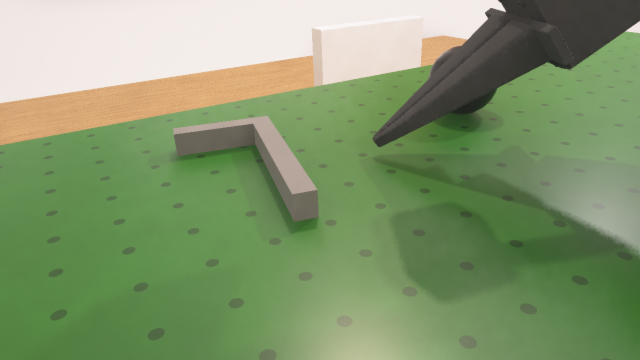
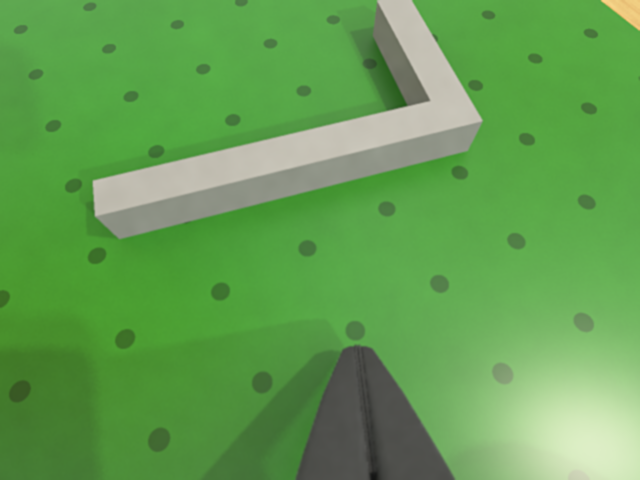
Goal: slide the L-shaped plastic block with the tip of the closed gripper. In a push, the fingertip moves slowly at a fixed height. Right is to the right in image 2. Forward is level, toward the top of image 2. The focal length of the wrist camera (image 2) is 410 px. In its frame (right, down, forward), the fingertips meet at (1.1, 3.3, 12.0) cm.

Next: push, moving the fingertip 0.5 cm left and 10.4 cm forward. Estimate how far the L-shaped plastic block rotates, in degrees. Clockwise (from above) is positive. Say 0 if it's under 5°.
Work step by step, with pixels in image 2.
The push goes from (357, 353) to (334, 86).
In image 2, it goes mostly up.
The center of mass is at (334, 130).
The push's line passes through the center of mass.
Pushing up, through the center of mass, slides it with almost no turn.
Answer: 0

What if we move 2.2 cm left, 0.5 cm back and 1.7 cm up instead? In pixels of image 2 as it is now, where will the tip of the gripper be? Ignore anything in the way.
(273, 361)

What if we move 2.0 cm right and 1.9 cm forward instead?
(418, 291)
